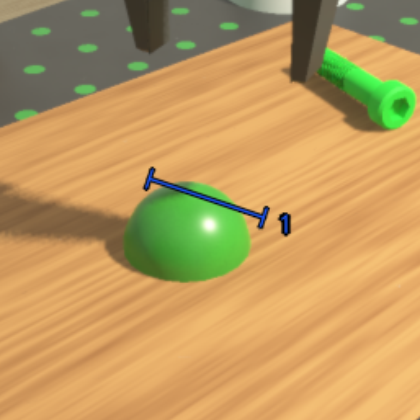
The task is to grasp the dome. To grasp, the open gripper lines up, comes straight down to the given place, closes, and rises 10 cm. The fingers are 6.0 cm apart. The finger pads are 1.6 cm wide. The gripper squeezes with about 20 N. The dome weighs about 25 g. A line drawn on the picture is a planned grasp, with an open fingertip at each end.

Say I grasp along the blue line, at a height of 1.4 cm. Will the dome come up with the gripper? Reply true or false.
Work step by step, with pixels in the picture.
Open fingertips: [149, 178] and [263, 217]
Way in: clear.
The fingers overlap it by 1.2 cm from their tips.
They meet a corner or a slope.
That's too steep for friction to hold.
Answer: false
